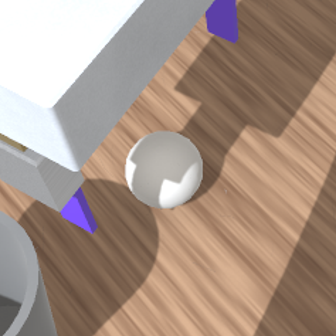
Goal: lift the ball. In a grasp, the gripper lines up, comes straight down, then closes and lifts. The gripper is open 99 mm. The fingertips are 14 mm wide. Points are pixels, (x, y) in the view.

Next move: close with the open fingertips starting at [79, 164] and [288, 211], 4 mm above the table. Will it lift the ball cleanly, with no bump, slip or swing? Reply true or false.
true
